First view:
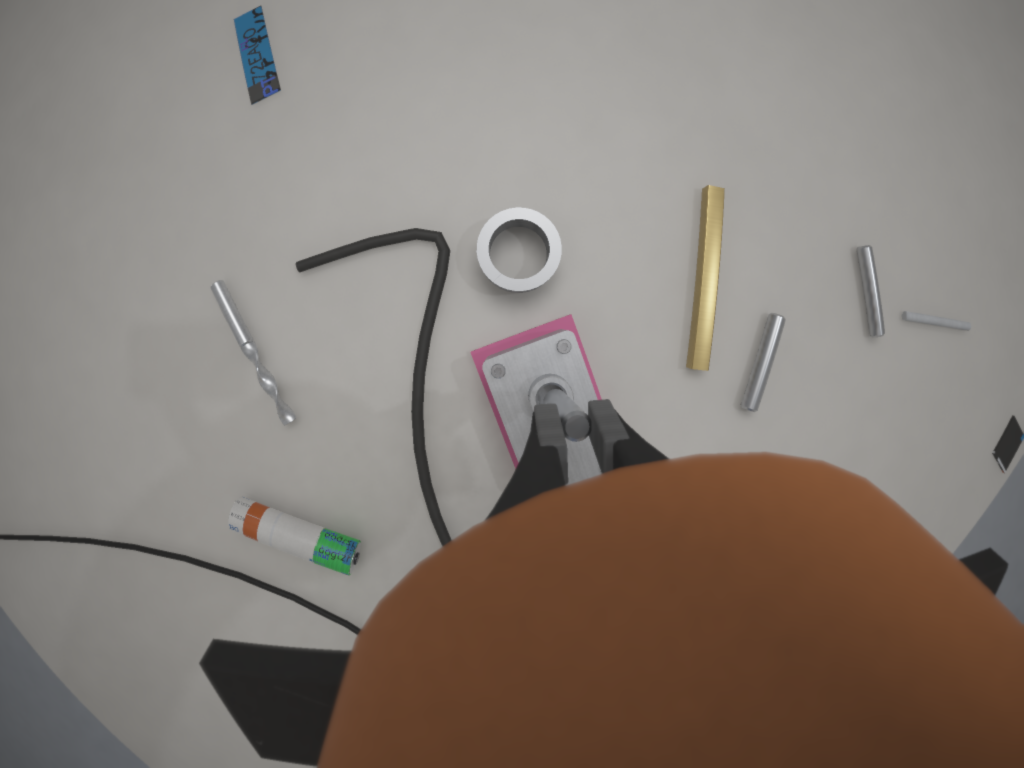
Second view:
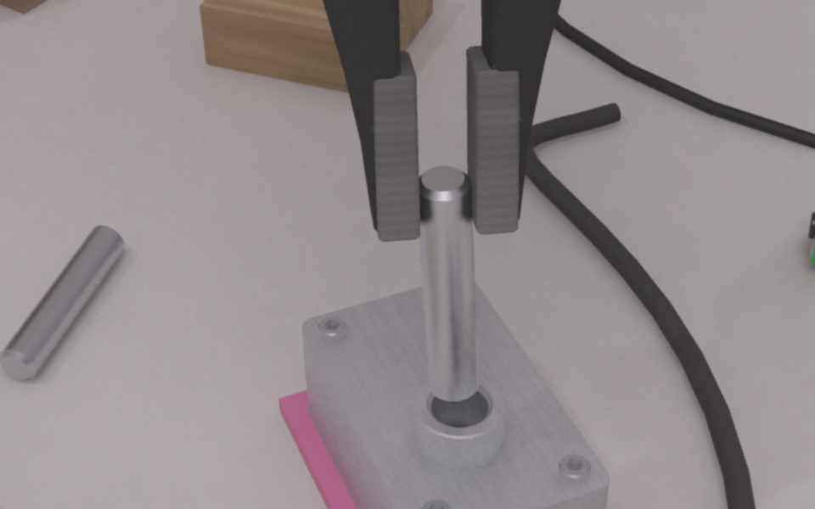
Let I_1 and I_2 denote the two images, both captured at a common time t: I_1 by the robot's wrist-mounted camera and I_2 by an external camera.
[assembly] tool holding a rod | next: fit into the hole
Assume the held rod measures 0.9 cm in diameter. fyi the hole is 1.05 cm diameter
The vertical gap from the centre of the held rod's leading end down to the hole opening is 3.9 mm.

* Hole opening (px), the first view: [551, 398]
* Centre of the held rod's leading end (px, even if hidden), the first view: [555, 400]
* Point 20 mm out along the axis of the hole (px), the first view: [556, 407]
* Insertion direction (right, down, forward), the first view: [0.00, -0.13, 0.99]
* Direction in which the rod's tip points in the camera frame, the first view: [-0.05, -0.12, 0.99]
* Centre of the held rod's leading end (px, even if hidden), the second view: [454, 387]
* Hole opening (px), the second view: [459, 403]
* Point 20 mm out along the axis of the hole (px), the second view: [460, 321]
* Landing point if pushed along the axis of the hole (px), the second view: [454, 403]
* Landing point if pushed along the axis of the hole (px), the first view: [554, 399]
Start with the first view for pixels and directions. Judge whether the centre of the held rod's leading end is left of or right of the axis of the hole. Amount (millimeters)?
1.0 mm right
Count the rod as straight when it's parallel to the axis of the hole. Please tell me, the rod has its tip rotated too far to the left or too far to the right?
Too far to the left.
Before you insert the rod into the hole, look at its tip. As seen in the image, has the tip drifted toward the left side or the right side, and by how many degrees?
The left side, 3 degrees
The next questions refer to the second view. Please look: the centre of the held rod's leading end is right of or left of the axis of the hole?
Left
